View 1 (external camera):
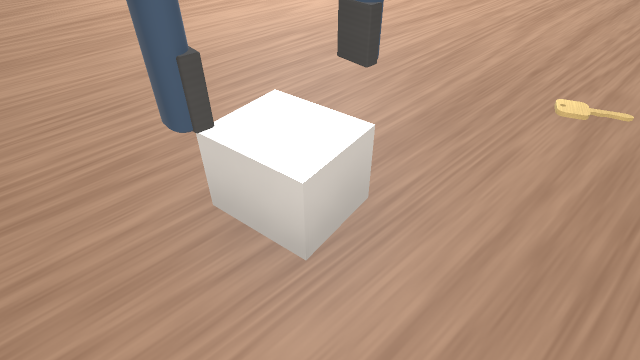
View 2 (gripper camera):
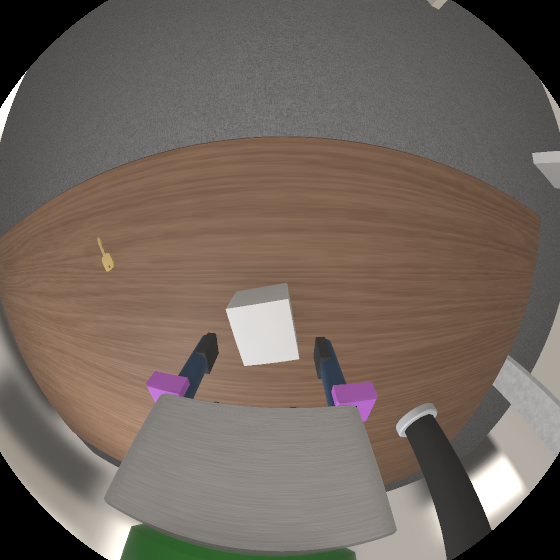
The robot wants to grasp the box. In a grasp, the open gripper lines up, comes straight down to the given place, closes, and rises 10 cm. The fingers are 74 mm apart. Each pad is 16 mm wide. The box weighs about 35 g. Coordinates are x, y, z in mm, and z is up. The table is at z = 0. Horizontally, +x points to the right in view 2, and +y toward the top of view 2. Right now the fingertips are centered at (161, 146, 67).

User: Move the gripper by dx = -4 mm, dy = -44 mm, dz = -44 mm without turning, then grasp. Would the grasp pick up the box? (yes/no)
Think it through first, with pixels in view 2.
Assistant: Open fingertips: (230, 354) and (301, 357)
Their height above the table: 23 mm
Way in: clear.
The fingers overlap it by 21 mm from their tips.
They only catch its edge, so the first finger pushes it aside.
Answer: no
